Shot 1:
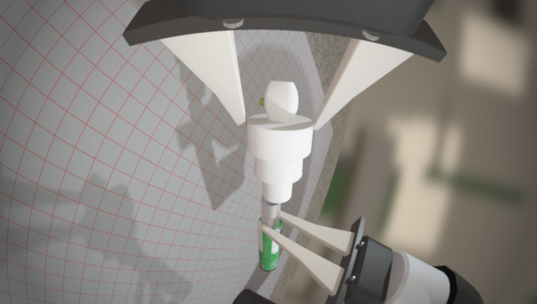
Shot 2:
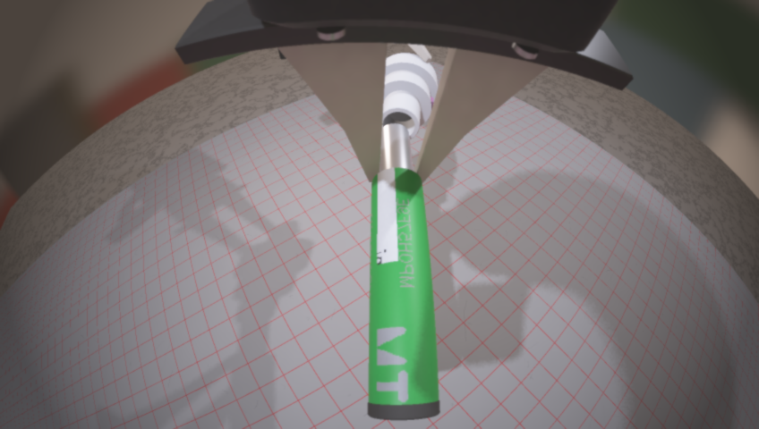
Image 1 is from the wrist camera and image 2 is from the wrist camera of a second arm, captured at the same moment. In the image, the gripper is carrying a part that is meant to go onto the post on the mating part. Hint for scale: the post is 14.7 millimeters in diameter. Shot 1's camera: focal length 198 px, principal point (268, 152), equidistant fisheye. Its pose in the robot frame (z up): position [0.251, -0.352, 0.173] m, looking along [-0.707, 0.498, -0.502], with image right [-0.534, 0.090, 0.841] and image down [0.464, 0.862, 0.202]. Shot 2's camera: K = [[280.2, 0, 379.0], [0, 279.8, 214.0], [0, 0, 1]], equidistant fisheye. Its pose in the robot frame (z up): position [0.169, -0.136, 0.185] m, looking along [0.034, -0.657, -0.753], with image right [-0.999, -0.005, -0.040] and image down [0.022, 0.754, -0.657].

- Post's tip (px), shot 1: (271, 198)
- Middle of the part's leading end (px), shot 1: (276, 194)
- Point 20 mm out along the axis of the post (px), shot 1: (272, 177)
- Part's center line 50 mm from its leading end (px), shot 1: (279, 127)
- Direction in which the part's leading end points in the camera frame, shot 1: [-0.02, 0.91, 0.41]
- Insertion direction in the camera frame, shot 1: [-0.02, 0.83, 0.56]
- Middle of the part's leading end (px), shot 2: (398, 125)
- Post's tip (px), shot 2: (394, 135)
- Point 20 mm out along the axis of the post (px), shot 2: (392, 111)
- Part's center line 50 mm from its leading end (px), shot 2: (405, 84)
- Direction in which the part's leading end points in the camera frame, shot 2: [-0.14, 0.77, -0.62]
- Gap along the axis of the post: 4 mm
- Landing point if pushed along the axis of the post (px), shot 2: (399, 130)
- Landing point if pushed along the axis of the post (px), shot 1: (276, 198)

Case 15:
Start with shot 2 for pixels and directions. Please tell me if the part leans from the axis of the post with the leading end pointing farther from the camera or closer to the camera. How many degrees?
Closer, 6 deg

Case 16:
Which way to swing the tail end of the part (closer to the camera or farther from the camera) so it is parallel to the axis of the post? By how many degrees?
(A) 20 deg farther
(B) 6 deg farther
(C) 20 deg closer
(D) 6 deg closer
D

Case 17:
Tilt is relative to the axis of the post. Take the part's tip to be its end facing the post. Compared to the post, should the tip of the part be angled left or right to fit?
Right.

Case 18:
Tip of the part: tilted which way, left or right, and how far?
8° to the left

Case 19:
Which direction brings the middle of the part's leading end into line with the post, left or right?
Left

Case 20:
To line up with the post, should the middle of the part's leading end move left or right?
Left

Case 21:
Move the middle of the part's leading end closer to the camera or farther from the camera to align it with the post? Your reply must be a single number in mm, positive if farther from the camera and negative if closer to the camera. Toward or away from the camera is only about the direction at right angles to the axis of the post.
+3

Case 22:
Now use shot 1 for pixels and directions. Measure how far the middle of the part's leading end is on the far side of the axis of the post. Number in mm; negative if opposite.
+1

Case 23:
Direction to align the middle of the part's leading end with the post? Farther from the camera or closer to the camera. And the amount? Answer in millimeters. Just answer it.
Closer, 1 mm

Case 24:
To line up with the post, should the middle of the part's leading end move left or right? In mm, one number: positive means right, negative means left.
-4

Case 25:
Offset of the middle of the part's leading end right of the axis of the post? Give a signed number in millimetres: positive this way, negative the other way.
+4
